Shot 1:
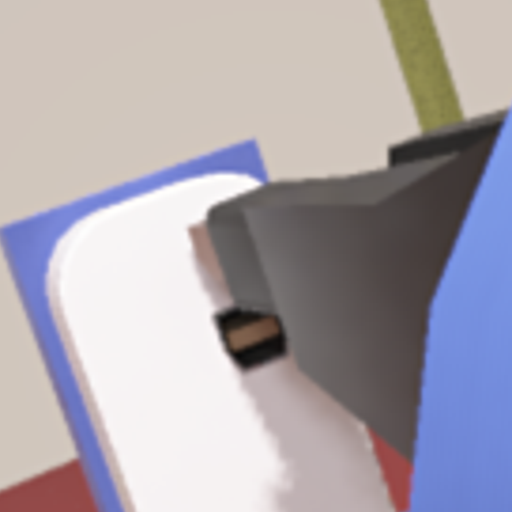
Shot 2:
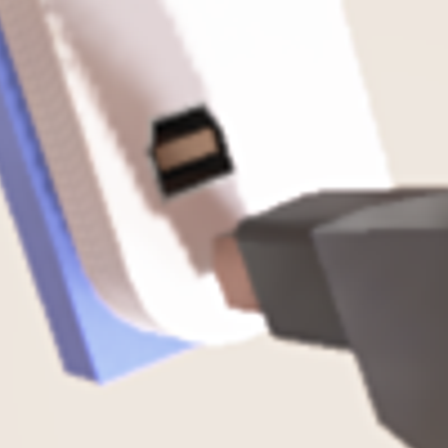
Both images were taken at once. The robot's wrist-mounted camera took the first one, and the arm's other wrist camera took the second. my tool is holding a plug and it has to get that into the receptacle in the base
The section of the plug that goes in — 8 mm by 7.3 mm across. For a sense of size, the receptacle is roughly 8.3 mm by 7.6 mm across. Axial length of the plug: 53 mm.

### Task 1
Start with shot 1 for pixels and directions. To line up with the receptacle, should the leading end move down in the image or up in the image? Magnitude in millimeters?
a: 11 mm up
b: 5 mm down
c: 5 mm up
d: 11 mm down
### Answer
d
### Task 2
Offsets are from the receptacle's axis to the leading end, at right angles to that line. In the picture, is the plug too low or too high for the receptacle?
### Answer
It's too high in the picture.
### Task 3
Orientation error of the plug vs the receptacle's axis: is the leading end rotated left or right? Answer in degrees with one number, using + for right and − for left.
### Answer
-3.8
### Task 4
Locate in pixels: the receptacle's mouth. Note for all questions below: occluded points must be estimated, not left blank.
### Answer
x=255, y=333
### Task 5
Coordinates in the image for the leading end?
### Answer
x=225, y=243
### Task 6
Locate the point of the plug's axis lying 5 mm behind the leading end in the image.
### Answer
x=238, y=244
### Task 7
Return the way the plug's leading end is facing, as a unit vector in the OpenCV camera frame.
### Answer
[-0.34, -0.07, 0.94]
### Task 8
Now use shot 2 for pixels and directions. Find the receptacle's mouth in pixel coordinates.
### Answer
x=189, y=149
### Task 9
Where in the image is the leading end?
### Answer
x=248, y=261
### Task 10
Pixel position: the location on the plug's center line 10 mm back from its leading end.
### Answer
x=288, y=264
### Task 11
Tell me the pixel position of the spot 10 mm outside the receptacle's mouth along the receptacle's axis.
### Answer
x=232, y=148
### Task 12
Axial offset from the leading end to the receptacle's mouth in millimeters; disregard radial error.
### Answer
4 mm
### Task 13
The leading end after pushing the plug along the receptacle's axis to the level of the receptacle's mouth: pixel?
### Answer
x=231, y=259
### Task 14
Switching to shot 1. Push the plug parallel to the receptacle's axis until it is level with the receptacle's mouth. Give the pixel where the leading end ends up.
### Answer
x=217, y=243
